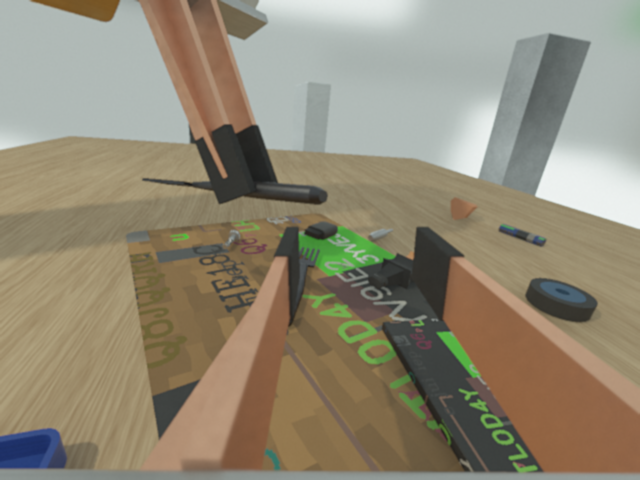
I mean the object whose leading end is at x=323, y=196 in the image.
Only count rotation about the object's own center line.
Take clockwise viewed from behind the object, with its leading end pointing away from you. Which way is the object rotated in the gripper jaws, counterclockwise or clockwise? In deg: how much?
counterclockwise, 16.3°

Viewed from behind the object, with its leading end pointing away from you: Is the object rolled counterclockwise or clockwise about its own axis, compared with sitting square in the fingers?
counterclockwise
